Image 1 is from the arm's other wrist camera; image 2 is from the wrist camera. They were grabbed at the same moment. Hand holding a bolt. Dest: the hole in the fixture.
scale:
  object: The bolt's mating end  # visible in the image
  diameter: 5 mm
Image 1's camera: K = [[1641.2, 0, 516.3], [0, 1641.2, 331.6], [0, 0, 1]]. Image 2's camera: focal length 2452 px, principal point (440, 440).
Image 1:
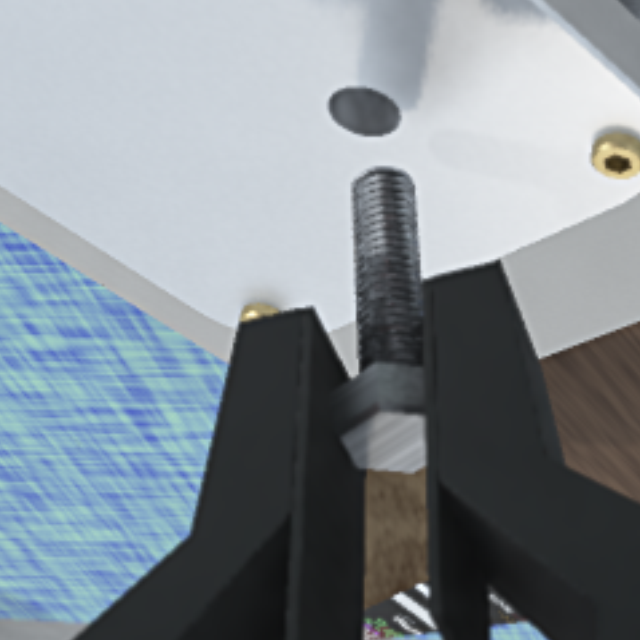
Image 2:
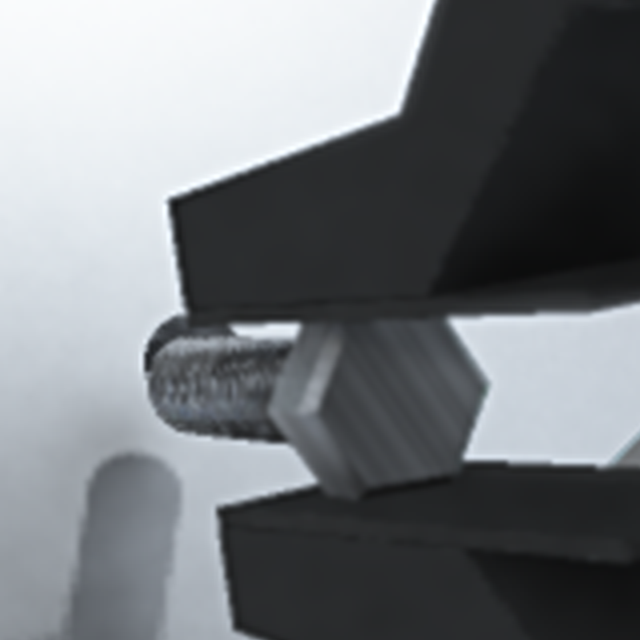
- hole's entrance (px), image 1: (364, 112)
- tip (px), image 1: (383, 186)
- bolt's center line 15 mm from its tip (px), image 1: (391, 341)
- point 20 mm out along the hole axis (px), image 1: (308, 323)
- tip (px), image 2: (191, 384)
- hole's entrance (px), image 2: (197, 366)
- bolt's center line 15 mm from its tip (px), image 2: (314, 393)
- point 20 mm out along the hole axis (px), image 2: (335, 267)
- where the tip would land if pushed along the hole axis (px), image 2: (159, 407)
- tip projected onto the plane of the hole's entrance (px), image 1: (396, 132)
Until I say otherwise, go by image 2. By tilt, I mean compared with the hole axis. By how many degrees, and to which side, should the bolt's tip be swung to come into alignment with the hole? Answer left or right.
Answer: 4.2 degrees, right
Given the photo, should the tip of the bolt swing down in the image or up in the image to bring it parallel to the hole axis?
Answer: down
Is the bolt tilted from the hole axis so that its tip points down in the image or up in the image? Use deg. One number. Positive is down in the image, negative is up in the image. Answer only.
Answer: -13.5
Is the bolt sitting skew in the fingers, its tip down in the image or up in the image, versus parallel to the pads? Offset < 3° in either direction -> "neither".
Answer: neither
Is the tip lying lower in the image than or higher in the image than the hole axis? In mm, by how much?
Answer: 2.4 mm lower
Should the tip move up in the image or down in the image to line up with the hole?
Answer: up
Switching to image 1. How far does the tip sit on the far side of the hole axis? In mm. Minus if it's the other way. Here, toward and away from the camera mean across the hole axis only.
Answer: 1.5
